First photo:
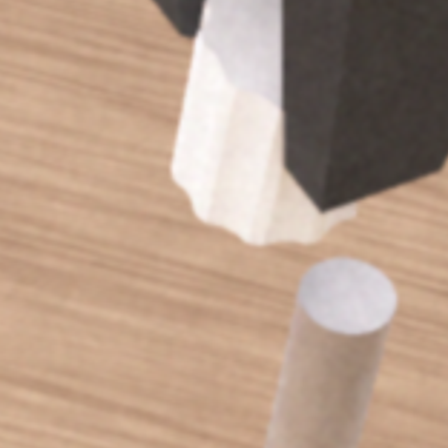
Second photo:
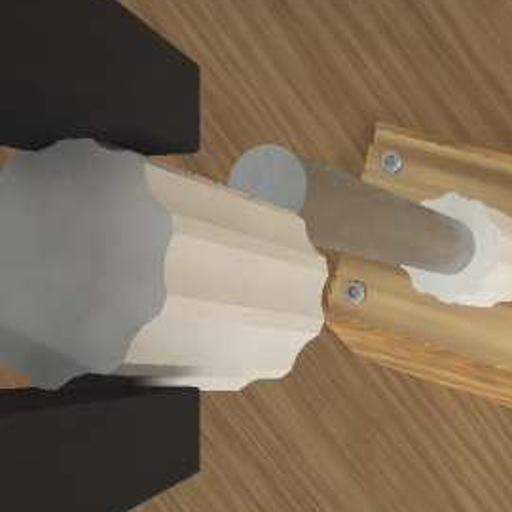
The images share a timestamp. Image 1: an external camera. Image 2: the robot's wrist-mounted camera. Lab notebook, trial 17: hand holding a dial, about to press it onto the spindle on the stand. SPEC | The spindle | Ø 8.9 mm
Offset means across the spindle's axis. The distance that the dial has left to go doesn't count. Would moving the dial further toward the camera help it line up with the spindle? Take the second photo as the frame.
No
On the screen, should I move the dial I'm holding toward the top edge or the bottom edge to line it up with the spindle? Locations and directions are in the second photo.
top
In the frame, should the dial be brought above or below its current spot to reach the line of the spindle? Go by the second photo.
Above
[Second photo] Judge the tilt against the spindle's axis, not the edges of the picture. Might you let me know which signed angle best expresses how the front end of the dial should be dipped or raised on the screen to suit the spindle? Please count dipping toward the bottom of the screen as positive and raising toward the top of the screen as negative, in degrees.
-3°
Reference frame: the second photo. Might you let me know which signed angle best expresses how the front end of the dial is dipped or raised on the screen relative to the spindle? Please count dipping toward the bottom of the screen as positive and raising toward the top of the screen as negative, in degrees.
+3°
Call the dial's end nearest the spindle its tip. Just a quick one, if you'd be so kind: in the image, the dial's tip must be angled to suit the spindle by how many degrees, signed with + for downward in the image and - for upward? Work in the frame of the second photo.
-3°
